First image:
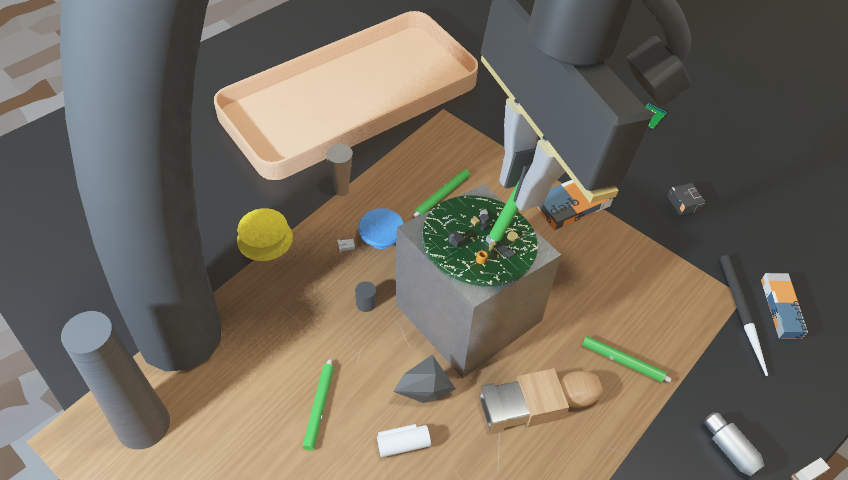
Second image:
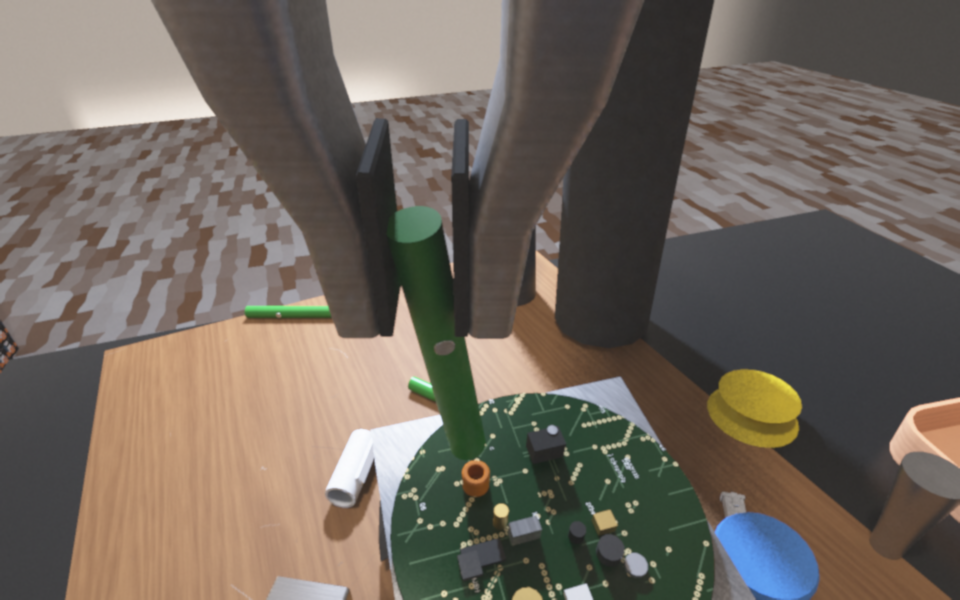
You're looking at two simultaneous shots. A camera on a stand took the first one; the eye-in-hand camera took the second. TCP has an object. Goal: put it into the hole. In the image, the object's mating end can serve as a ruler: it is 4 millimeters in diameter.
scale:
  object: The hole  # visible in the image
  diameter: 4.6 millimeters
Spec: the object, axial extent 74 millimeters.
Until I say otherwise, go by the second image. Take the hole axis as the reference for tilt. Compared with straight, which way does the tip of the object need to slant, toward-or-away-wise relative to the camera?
Toward the camera

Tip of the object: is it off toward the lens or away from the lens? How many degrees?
Away from the lens, 5°

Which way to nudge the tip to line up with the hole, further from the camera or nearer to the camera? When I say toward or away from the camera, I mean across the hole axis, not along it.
further

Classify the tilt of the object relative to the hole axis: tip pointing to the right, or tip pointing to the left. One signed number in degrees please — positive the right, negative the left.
7

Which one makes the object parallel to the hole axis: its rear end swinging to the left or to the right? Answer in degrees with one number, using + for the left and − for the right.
-7

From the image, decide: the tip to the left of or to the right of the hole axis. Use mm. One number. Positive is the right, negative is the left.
-1.6

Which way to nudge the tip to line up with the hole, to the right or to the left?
right
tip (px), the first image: [493, 240]
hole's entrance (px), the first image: [482, 254]
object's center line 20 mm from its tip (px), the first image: [502, 223]
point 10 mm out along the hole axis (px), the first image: [485, 245]
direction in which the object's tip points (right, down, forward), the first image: [-0.26, 0.58, 0.77]
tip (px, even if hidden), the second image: [470, 454]
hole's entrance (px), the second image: [475, 472]
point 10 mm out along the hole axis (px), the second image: [476, 451]
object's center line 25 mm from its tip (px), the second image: [456, 399]
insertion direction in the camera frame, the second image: [-0.02, 0.75, 0.66]
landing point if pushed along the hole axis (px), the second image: [470, 485]
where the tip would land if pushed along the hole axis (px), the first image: [488, 254]
